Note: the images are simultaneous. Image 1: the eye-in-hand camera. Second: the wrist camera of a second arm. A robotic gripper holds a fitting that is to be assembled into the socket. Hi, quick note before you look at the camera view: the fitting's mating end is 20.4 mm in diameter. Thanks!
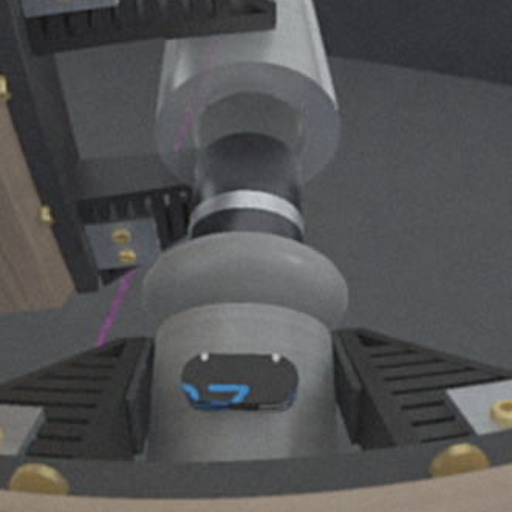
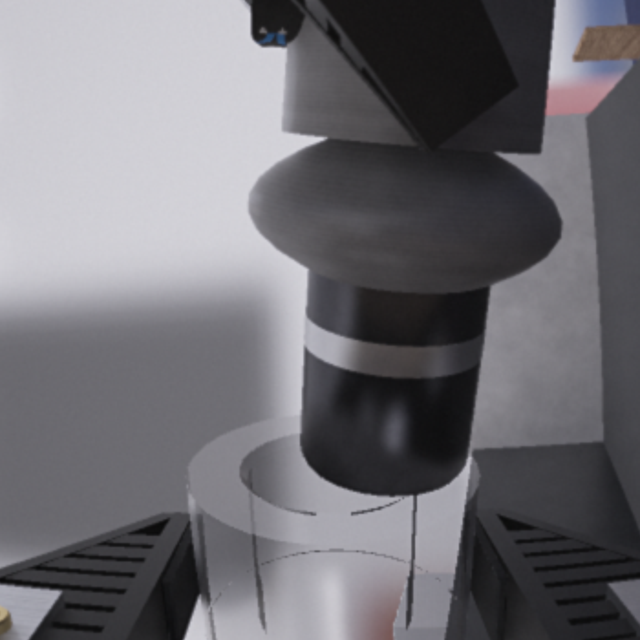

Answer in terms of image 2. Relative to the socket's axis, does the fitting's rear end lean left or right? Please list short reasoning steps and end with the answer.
Tip at (383, 454)
30 mm back along its center line: (405, 208)
If it were straight, that would be at (387, 205)
The difference has a component of 17.5 px right
At about 9.1 px/mm, that's 17.5 / 9.1 = 1.9 mm
Its rear end leans asin(1.9 / 30) = 4° that way, so its tip points left
Answer: right
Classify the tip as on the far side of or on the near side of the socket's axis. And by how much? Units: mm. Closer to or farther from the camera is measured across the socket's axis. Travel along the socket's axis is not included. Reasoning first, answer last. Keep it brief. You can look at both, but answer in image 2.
Image 2: tip at (383, 454), socket at (332, 466)
Image 1: tip at (248, 166), socket at (248, 138)
Let g be the gap along the axis, d the offset away from image 2's camera, and s the offset to the right in image 2
s ≈ 6.2 mm
In image 2 it looks 1.4 mm out along the axis: 0.9 g + 0.44 d - 0.02 s = 1.4
In image 1 it looks -0.3 mm across the axis (right is positive): 1.0 d - 0.08 s = -0.3
Solving: g = 1.6 mm, d = 0.2 mm
Answer: far side, 0.2 mm
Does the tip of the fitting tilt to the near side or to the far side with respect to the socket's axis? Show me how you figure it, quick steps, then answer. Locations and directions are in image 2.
Tip at (383, 454)
30 mm back along its center line: (405, 208)
If it were straight, that would be at (387, 205)
The difference has a component of 1.6 px to the near side
At about 0.91 px/mm, that's 1.6 / 0.91 = 1.8 mm
Its rear end leans asin(1.8 / 30) = 3° that way, so its tip points to the far side
Answer: far side
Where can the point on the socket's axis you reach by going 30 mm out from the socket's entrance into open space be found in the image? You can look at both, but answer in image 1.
(255, 267)
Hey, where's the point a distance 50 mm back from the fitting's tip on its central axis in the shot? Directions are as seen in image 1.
(242, 417)
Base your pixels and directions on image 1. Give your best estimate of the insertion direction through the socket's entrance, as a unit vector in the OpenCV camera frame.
[-0.08, -0.69, 0.72]
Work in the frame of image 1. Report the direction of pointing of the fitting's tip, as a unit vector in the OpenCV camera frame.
[-0.02, -0.73, 0.68]
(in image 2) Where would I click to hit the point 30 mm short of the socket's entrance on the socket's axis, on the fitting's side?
(330, 219)
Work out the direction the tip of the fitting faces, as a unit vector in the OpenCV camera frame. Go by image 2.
[-0.08, 0.95, 0.29]
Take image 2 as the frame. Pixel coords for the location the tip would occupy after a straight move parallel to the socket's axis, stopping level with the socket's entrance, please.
(383, 466)
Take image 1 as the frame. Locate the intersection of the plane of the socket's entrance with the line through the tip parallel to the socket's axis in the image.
(248, 161)
